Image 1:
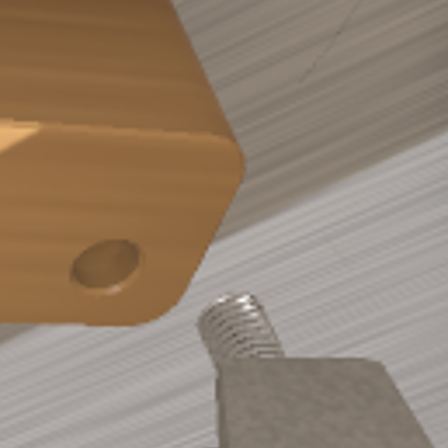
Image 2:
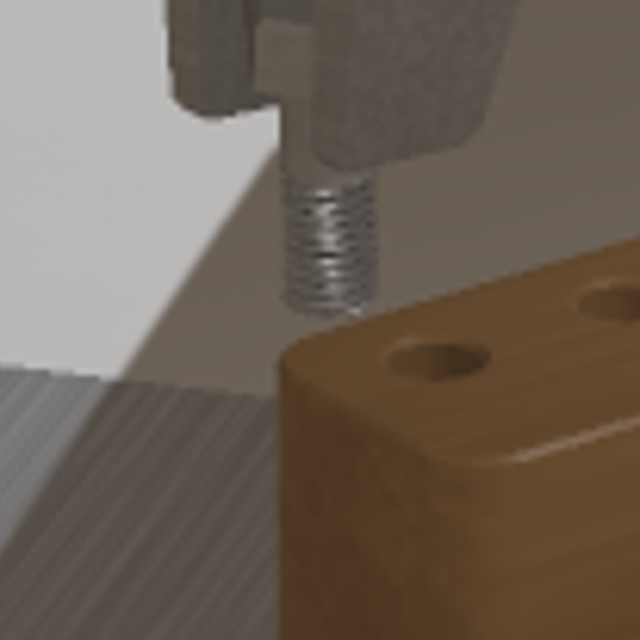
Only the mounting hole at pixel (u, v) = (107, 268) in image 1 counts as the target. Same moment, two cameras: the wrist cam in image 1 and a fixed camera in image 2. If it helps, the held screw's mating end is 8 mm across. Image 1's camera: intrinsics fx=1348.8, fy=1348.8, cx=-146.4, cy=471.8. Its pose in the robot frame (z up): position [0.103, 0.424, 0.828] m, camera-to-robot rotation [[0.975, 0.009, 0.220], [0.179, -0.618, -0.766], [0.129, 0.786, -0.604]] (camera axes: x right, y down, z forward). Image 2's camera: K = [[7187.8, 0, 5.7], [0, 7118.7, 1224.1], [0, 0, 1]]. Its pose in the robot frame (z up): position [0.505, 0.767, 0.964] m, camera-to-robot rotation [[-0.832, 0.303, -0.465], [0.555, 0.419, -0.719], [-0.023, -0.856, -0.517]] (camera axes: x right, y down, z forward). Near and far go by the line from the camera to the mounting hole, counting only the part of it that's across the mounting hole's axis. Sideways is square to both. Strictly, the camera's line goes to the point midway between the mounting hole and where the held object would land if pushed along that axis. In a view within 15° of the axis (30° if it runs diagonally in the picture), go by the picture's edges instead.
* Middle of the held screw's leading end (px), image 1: (227, 315)
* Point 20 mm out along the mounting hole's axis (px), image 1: (150, 390)
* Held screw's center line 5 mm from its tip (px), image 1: (242, 344)
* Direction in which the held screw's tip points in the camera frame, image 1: [-0.16, -0.77, 0.62]
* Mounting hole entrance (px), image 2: (434, 357)
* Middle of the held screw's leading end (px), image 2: (329, 299)
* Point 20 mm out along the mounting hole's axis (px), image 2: (436, 138)
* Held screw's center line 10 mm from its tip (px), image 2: (328, 190)
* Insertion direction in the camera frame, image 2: [0.02, 0.86, 0.52]
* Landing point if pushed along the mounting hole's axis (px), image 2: (329, 400)
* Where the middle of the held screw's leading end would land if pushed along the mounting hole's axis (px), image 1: (205, 261)
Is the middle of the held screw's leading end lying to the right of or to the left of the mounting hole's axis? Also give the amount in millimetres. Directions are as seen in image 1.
Right, 11 mm
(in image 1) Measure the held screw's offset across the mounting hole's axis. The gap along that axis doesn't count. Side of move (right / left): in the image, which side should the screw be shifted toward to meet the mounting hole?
Left
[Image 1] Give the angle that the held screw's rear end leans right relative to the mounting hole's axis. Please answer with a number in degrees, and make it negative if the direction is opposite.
2
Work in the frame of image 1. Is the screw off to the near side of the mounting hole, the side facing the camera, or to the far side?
far
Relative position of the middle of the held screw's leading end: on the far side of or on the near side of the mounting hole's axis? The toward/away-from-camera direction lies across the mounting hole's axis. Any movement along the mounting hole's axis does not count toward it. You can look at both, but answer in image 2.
Near side
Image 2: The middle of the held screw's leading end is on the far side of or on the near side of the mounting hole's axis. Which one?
Near side
